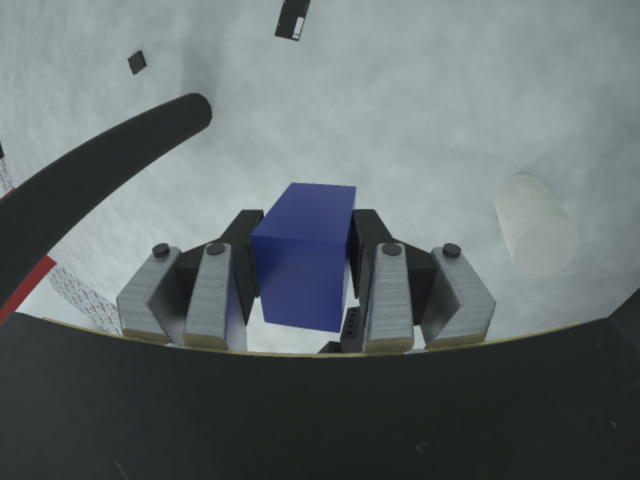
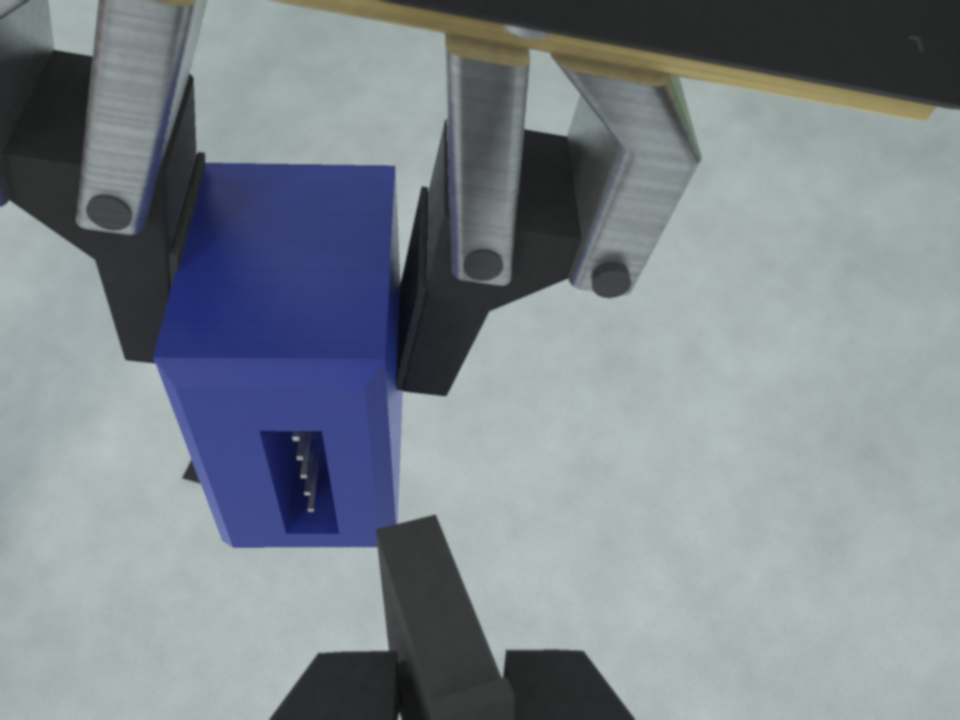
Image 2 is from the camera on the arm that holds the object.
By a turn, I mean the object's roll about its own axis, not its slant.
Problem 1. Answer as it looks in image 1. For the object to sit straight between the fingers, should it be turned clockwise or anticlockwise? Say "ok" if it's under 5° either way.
ok
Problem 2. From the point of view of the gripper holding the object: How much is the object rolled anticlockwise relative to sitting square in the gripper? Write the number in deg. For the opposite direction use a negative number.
2
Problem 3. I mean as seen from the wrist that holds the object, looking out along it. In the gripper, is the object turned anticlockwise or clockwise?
anticlockwise
